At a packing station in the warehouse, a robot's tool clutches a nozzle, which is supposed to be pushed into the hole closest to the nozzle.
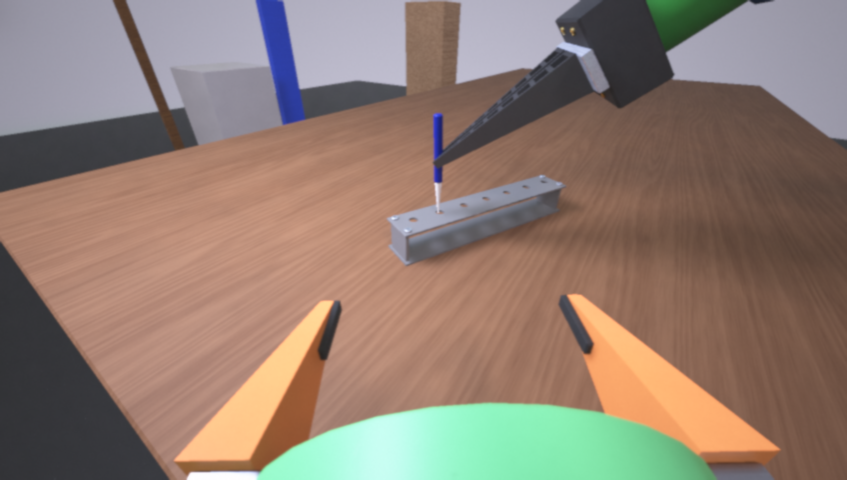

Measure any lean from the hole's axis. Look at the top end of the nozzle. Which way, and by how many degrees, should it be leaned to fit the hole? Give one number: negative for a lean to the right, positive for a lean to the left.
-2°
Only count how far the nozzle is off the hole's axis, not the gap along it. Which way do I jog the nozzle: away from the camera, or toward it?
away
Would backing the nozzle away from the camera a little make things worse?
No
